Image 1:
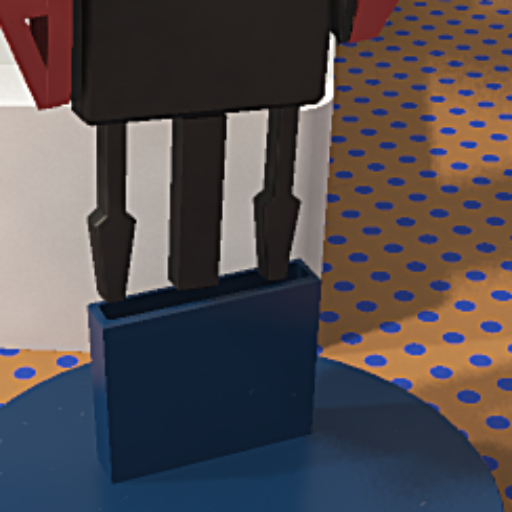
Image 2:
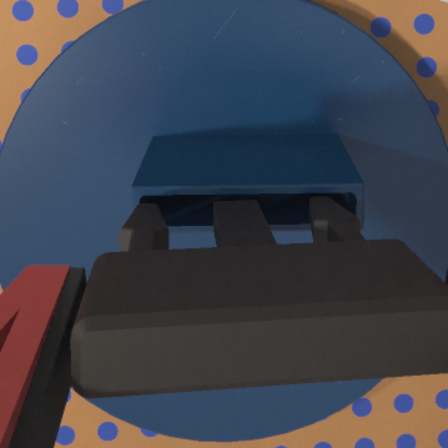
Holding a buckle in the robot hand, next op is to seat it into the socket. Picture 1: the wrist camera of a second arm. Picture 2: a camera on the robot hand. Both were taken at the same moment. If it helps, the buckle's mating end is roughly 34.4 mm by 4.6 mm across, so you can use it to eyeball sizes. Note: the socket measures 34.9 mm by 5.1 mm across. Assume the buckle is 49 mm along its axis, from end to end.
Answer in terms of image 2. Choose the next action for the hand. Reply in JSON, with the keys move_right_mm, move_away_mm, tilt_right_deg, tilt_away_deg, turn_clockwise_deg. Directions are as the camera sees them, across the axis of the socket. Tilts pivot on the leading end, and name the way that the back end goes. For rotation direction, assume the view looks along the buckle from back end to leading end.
{"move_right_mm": 2.2, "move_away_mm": -0.1, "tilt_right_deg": -5, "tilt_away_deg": 6, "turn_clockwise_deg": 0}

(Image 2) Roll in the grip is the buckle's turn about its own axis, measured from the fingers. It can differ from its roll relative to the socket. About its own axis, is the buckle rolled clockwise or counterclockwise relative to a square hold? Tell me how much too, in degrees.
1 degree counterclockwise

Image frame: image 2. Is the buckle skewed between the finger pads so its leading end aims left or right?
left

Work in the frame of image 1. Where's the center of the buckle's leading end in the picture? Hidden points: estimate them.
[192, 284]

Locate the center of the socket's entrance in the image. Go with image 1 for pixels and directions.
[205, 290]

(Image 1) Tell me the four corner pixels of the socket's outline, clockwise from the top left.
[97, 305], [297, 261], [311, 276], [107, 321]

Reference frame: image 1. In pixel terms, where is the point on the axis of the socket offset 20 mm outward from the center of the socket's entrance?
[205, 175]

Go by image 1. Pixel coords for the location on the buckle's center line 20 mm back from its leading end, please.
[197, 162]

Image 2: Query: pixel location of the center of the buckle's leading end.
[234, 214]

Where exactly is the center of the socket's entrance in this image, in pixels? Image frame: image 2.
[248, 209]

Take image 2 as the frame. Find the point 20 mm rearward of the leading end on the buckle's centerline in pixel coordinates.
[247, 253]

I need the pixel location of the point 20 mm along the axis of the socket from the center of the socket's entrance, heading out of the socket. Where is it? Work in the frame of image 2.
[251, 262]

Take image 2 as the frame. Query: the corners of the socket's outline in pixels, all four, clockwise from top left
[139, 195], [356, 192], [356, 223], [139, 226]

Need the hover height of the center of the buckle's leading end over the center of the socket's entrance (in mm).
1.7

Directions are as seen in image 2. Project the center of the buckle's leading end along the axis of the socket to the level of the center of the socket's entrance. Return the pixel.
[234, 210]

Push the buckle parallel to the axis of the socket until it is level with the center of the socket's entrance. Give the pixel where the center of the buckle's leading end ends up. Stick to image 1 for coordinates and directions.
[192, 293]

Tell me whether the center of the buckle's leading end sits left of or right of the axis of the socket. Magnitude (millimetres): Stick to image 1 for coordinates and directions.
2.0 mm left

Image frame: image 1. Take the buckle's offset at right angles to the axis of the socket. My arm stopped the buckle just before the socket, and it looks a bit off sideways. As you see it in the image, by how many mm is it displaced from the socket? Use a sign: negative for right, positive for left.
+2.0 mm
